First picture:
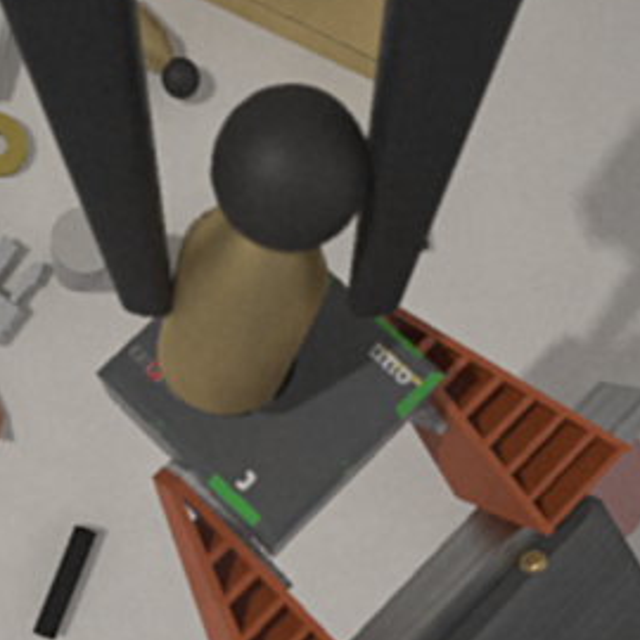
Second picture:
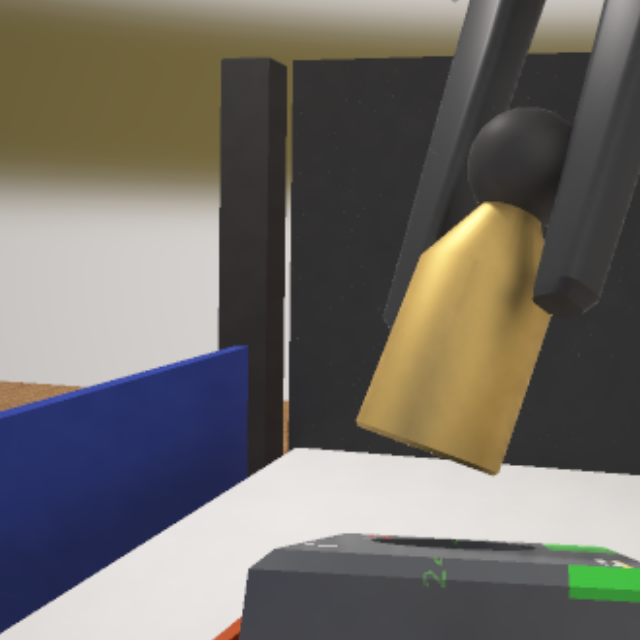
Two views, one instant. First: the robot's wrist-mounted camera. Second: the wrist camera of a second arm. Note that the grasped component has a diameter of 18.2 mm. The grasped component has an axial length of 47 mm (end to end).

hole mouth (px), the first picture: (233, 354)
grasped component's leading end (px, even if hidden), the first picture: (221, 358)
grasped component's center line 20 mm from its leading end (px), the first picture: (251, 275)
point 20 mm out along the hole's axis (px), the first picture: (228, 303)
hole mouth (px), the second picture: (453, 543)
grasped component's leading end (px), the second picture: (425, 451)
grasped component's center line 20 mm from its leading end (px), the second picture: (481, 297)
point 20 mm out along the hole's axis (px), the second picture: (463, 374)
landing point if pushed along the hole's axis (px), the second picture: (419, 542)
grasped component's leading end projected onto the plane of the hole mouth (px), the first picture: (224, 380)
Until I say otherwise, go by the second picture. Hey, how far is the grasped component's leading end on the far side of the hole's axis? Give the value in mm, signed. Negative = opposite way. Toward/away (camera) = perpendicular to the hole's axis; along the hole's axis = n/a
-1.7
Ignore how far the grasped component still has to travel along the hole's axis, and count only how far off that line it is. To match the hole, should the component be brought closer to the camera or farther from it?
Farther
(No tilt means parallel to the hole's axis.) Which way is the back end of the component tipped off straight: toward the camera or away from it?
The back end is tipped toward the camera.
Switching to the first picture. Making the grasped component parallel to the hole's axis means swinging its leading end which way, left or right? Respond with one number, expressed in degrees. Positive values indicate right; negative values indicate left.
+14
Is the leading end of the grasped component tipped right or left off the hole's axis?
left
